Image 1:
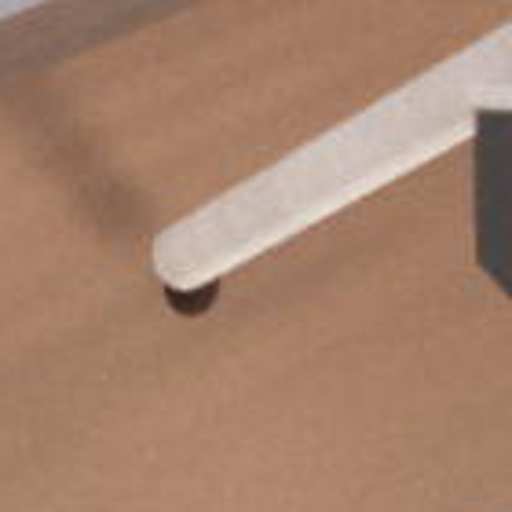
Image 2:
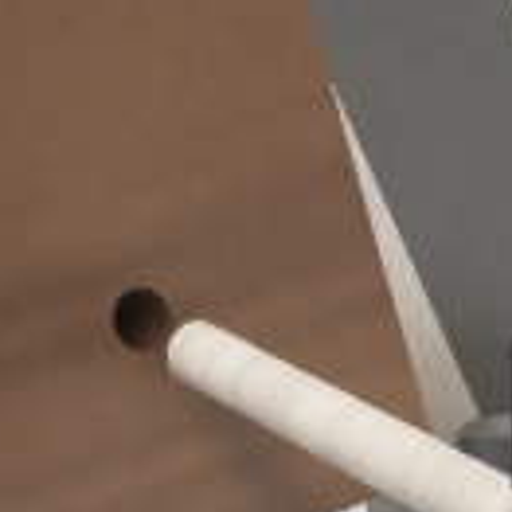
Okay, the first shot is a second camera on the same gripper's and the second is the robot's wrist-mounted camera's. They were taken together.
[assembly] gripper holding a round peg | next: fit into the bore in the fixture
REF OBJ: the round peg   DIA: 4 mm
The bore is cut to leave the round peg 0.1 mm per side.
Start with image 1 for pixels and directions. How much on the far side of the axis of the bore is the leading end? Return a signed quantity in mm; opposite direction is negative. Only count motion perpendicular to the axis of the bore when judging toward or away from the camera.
-2.8

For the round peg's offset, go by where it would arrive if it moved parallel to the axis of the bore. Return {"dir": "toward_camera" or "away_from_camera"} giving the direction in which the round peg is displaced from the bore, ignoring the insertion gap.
{"dir": "toward_camera"}

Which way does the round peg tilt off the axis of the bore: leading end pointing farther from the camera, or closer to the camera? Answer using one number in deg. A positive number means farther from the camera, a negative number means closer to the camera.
5

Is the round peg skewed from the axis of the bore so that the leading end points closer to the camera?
no

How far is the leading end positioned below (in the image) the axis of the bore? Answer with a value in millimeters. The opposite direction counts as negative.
-1.6

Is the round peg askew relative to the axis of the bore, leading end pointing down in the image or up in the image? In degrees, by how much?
down, 20 deg

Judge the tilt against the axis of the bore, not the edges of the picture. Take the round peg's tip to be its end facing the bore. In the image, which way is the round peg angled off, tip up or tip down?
Tip down
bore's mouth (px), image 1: [192, 284]
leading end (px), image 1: [181, 257]
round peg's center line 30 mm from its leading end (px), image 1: [458, 98]
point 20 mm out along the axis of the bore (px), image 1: [381, 313]
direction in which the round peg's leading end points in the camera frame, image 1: [-0.59, 0.36, 0.73]
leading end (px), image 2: [195, 351]
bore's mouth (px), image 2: [142, 320]
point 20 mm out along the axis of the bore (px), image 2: [318, 286]
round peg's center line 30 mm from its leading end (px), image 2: [474, 500]
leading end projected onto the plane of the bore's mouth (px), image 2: [175, 354]
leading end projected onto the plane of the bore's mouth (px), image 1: [160, 254]

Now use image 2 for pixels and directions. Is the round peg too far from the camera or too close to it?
Too far from the camera, by 1.9 mm.

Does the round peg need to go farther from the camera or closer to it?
Closer to the camera, by 1.9 mm.

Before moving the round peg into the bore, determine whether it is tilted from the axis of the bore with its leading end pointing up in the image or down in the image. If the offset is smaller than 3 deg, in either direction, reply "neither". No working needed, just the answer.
up

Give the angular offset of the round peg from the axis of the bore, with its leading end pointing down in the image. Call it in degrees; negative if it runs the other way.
-20
